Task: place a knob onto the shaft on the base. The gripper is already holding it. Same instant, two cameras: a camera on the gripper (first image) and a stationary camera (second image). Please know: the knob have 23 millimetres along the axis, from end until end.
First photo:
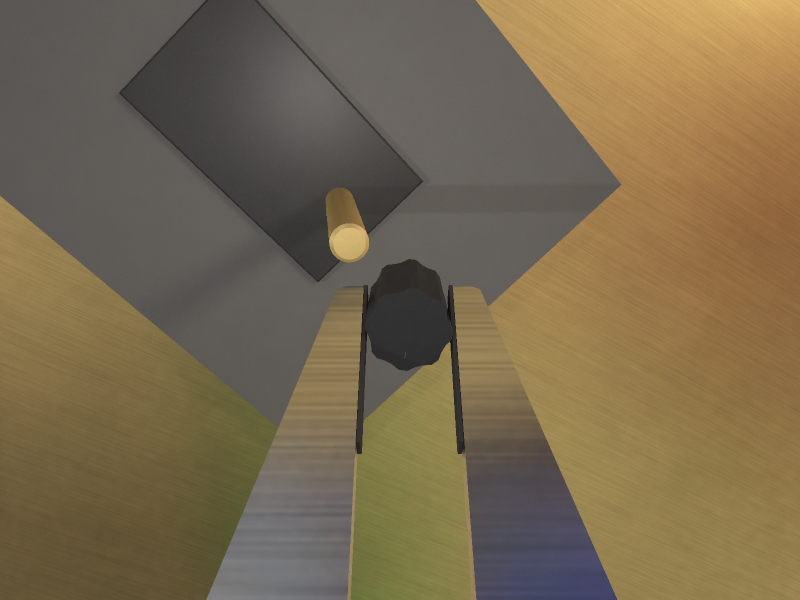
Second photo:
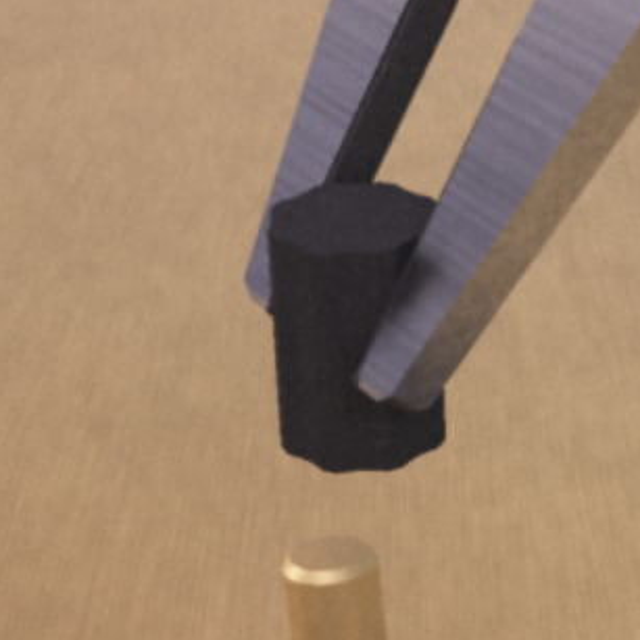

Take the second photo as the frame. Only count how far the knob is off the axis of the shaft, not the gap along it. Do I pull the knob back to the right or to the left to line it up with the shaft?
left
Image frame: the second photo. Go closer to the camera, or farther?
Closer.
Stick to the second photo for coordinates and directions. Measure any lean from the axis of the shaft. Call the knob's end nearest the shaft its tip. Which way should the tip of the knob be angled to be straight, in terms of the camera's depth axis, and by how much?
Toward the camera, 7°
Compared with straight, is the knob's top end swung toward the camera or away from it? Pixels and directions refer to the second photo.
The top end is swung toward the camera.
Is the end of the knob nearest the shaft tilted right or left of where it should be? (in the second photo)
left
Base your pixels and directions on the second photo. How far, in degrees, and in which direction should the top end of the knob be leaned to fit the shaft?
3° to the left
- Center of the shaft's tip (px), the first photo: [349, 243]
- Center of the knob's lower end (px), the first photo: [407, 295]
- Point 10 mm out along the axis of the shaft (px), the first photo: [351, 253]
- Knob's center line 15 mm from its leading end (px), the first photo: [408, 316]
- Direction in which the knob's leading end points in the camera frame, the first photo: [0.00, -0.29, 0.96]
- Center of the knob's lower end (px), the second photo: [364, 432]
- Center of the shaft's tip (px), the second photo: [329, 553]
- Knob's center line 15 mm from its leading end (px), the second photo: [357, 295]
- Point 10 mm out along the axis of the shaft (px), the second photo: [318, 453]
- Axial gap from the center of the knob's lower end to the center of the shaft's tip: 5 mm
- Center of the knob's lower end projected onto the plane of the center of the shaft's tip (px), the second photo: [368, 476]
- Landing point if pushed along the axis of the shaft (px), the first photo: [404, 289]
